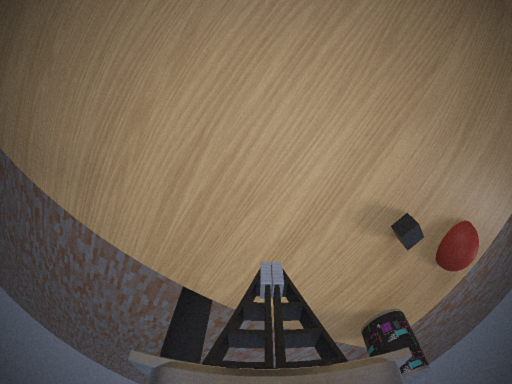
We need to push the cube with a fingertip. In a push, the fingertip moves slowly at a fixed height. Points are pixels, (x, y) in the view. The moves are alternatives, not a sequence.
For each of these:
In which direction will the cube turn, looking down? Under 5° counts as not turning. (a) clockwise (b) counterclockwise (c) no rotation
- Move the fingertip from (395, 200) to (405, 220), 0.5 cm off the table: a
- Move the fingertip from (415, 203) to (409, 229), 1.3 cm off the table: a
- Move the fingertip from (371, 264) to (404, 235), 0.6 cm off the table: b
